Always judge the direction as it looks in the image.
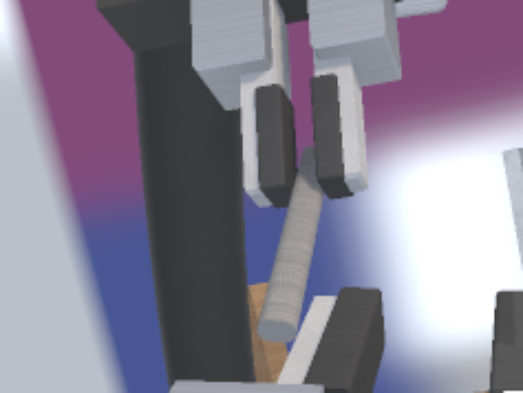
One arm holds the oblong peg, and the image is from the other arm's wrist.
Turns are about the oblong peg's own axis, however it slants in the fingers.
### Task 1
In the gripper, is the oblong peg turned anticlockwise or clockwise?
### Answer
Clockwise

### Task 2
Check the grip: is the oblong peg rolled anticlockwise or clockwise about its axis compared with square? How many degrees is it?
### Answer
Clockwise, 19°
